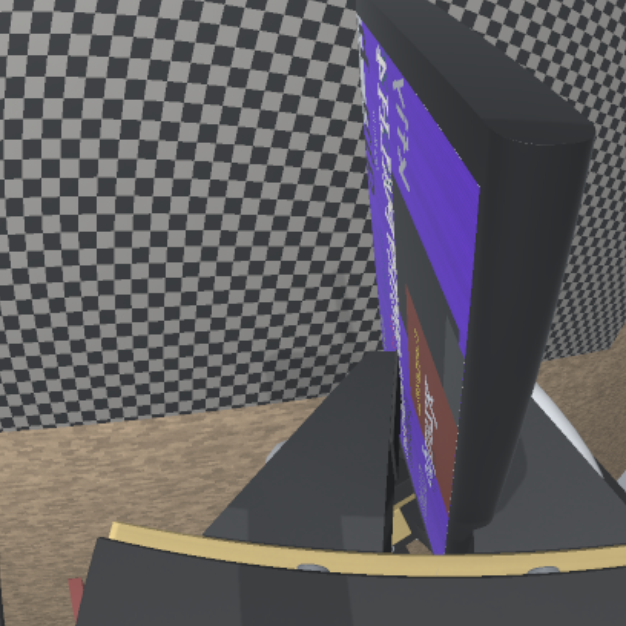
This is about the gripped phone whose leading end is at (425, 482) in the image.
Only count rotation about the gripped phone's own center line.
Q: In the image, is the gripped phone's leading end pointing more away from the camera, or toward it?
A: Away
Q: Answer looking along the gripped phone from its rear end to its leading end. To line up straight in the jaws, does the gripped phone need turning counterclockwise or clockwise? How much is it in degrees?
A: Clockwise, 16°
